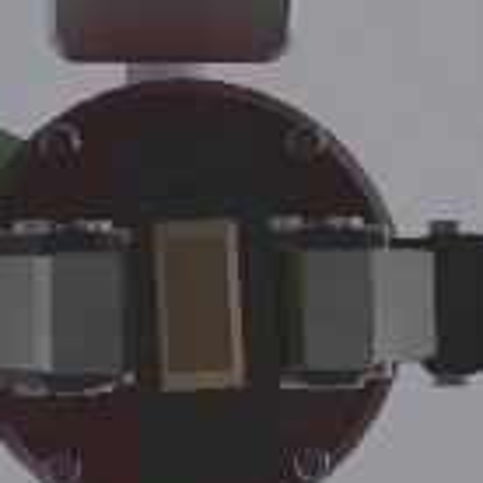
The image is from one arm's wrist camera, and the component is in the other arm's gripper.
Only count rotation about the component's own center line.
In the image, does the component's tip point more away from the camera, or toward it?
toward
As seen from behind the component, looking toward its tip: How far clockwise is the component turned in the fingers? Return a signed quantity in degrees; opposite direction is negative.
+2
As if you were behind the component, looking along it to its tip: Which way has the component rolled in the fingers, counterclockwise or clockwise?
clockwise
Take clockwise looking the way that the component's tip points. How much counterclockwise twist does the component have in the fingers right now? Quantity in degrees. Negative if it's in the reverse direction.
-2
